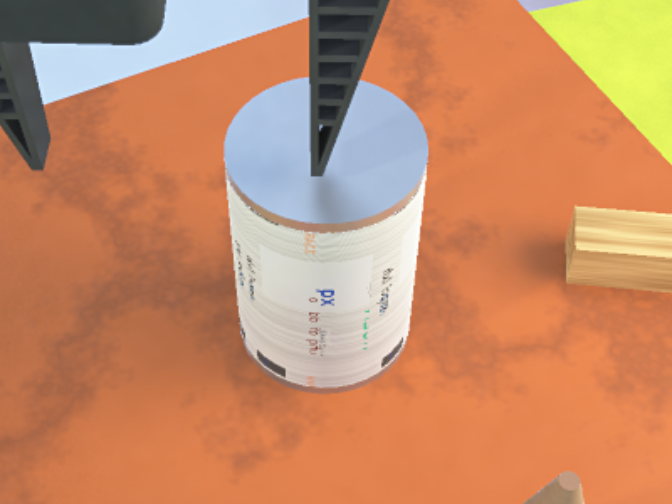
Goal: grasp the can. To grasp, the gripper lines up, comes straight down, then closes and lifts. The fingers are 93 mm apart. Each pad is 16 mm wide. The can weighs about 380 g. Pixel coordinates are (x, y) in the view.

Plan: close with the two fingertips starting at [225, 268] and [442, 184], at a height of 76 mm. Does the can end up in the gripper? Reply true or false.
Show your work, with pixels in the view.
Way in: clear.
The fingers overlap it by 34 mm from their tips.
Width at the pads: 73 mm
Once gripped, the pads press on it head-on.
Weight: about 380 g
Center of mass: [325, 242], 10 mm horizontally from the middle of where it's gripped
The pads can hold that.
Answer: true
